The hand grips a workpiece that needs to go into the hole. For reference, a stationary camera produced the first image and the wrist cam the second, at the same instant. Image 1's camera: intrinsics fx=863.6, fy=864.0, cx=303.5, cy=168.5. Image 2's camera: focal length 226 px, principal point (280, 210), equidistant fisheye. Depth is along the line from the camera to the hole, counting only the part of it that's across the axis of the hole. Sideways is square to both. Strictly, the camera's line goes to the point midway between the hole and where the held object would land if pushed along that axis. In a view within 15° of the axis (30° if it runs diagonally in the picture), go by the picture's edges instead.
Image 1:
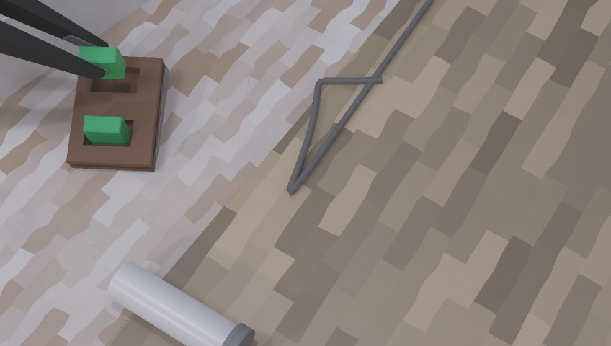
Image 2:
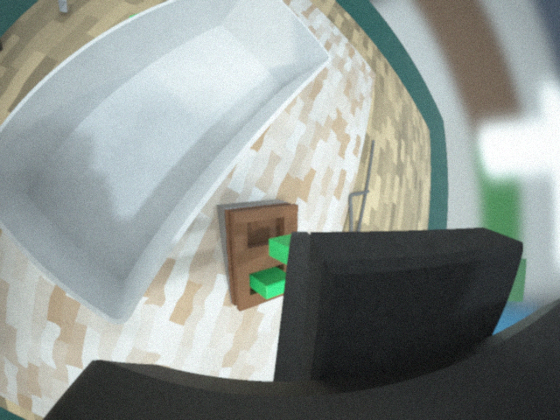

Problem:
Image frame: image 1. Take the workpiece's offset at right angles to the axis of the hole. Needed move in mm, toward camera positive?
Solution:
-2 mm

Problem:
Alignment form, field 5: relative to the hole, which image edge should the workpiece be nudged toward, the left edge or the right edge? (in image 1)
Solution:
Right edge

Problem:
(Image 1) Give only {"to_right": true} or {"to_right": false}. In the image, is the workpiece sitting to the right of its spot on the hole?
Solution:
{"to_right": false}
